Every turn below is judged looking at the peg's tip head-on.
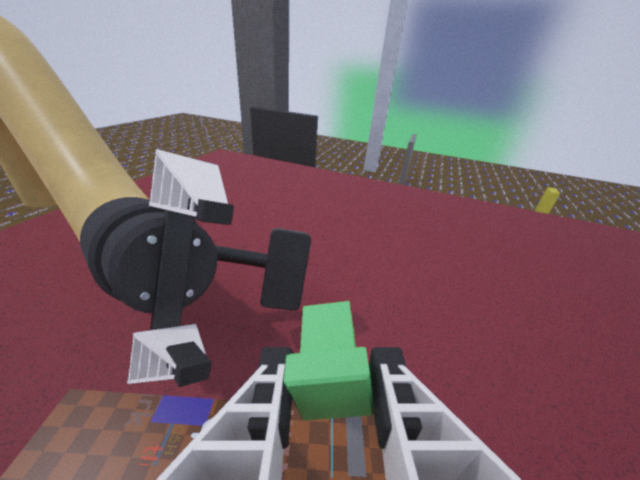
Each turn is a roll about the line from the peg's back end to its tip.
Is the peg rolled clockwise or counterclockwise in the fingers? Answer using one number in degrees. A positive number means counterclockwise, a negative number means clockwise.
-10
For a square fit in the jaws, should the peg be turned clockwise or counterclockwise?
counterclockwise
